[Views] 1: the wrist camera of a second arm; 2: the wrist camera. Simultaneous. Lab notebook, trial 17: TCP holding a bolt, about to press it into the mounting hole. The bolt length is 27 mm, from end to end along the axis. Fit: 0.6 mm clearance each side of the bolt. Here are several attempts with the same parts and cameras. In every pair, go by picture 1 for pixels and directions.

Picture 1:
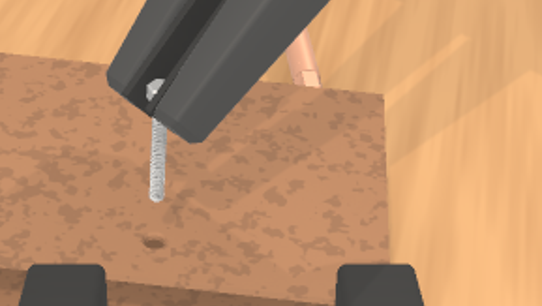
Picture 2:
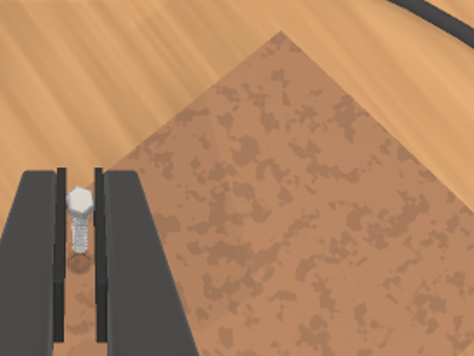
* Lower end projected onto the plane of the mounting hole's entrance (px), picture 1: (154, 240)
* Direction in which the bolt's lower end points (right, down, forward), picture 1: [-0.07, 0.75, 0.66]
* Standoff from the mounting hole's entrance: 11.5 mm

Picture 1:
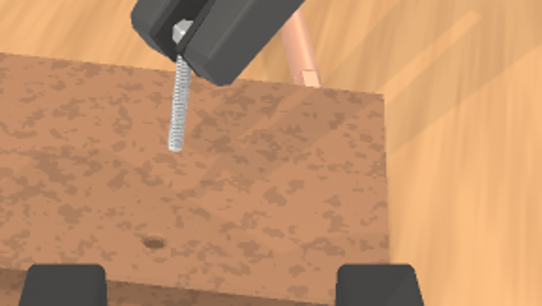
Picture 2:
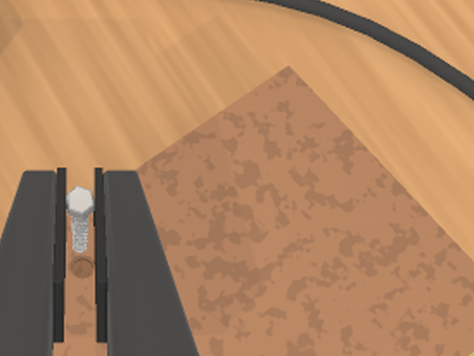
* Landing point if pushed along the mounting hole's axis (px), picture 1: (169, 234)
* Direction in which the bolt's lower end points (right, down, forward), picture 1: [-0.12, 0.76, 0.63]
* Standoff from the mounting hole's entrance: 22.8 mm

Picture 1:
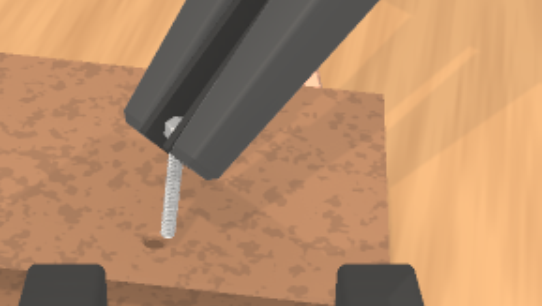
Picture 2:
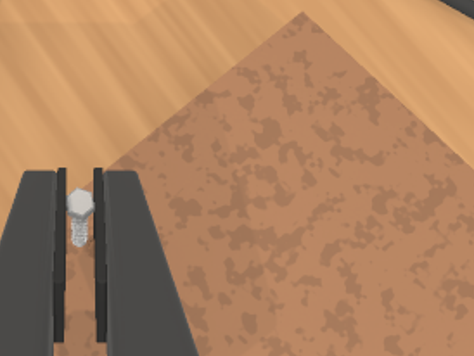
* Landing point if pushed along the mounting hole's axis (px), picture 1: (166, 249)
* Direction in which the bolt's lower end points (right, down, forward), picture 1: [-0.11, 0.78, 0.62]
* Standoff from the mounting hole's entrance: 4.3 mm

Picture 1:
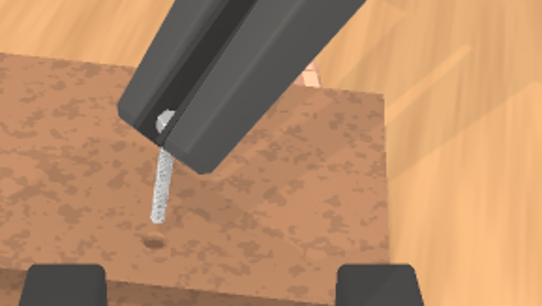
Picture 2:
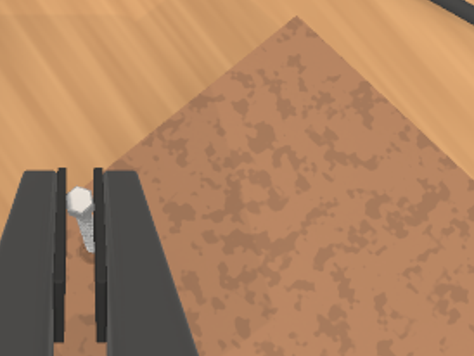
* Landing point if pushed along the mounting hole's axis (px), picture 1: (156, 238)
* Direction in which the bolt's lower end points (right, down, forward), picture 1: [-0.14, 0.69, 0.71]
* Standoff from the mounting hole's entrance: 5.5 mm

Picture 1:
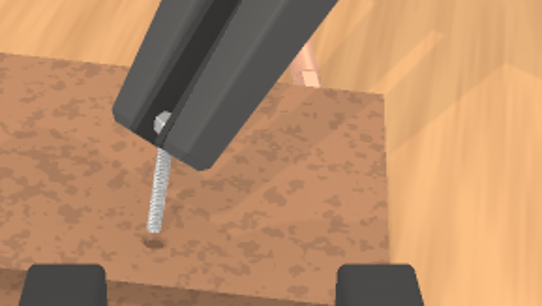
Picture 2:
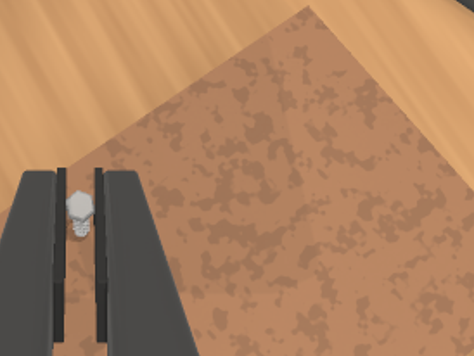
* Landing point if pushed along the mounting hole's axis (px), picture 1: (153, 236)
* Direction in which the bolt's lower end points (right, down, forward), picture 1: [-0.15, 0.79, 0.59]
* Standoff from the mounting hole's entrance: 2.1 mm
